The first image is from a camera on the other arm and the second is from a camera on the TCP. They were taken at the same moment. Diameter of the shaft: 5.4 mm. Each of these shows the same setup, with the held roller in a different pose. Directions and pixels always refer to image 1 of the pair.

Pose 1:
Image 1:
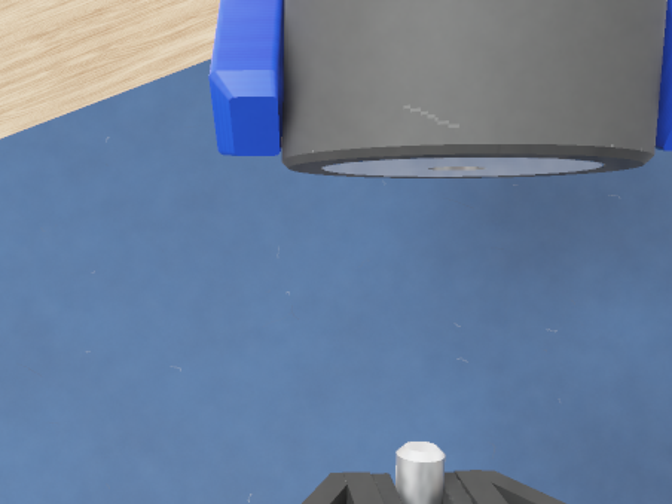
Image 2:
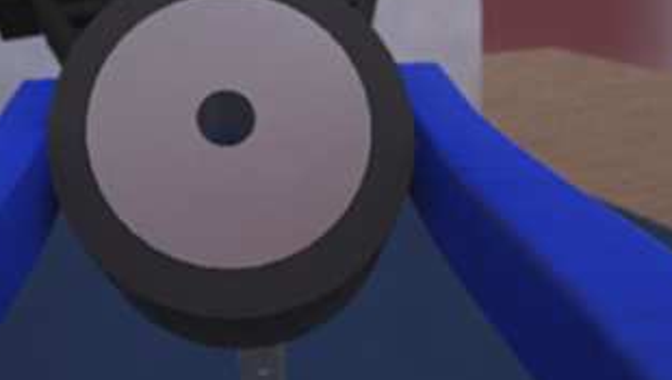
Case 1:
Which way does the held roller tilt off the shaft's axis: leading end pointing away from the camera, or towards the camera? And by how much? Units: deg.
5° towards
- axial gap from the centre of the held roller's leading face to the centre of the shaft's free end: 30.8 mm

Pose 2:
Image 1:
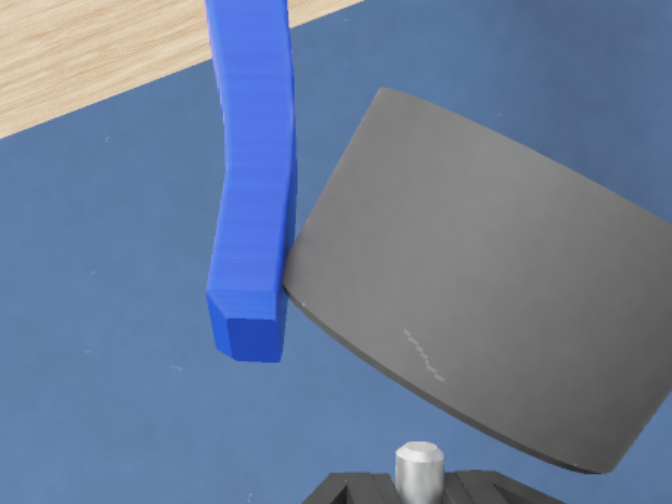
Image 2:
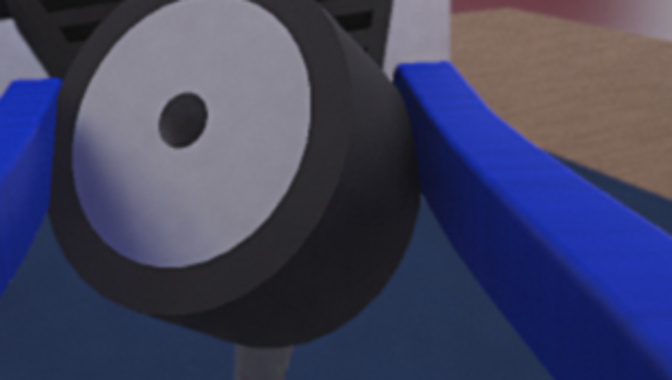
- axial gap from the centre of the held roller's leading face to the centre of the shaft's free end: 10.5 mm
